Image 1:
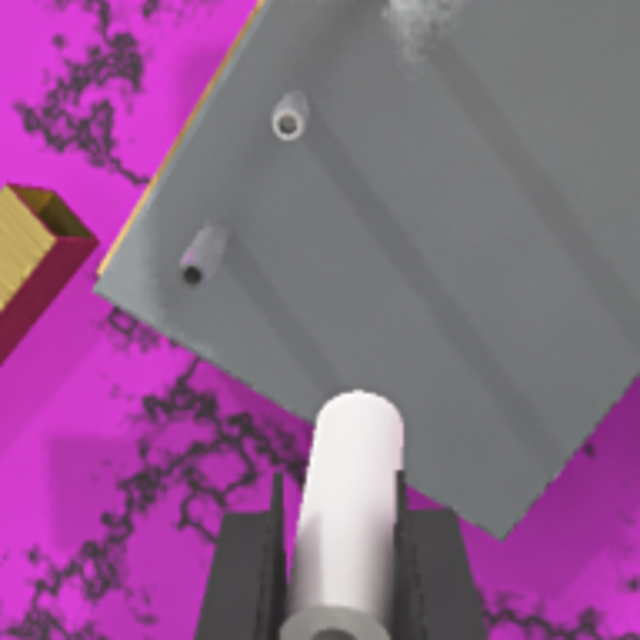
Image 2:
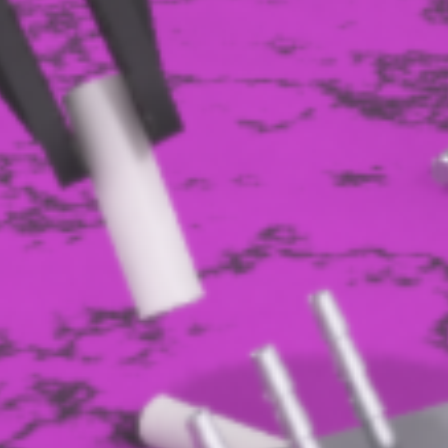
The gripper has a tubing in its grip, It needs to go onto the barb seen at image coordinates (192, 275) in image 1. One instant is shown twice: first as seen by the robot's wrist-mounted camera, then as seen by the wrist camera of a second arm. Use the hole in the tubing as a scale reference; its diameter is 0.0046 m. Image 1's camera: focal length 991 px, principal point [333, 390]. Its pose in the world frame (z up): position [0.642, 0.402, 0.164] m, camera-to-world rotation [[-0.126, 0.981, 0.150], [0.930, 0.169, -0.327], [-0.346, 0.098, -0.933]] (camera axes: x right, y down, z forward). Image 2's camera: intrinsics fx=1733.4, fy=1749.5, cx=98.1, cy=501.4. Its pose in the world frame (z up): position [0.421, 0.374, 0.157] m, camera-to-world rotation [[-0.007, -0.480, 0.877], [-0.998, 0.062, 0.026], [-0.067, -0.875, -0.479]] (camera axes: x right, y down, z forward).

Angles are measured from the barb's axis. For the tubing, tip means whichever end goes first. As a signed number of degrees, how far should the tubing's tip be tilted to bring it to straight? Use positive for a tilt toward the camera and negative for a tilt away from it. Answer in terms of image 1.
-12°
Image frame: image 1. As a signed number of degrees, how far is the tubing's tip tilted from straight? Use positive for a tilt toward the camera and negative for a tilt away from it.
+12°
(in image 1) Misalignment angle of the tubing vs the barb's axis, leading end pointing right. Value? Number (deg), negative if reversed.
3
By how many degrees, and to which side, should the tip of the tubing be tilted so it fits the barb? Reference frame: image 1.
3° to the left
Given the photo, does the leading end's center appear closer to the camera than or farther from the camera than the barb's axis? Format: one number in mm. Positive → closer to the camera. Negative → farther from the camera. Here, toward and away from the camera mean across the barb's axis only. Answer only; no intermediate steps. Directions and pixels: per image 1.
-13.4
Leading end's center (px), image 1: [360, 427]
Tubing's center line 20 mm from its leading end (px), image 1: [347, 538]
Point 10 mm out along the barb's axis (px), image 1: [179, 298]
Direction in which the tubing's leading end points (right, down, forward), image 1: [0.09, -0.52, 0.85]
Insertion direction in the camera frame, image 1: [0.00, -0.35, 0.94]
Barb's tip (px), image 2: [318, 295]
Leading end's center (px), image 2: [172, 308]
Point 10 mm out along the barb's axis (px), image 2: [289, 230]
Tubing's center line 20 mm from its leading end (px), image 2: [126, 181]
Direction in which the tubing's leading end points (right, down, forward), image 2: [0.35, 0.94, 0.07]
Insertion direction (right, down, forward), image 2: [0.43, 0.87, 0.25]
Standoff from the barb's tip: 4.1 mm
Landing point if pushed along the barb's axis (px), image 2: [184, 333]
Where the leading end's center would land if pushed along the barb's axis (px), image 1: [359, 414]
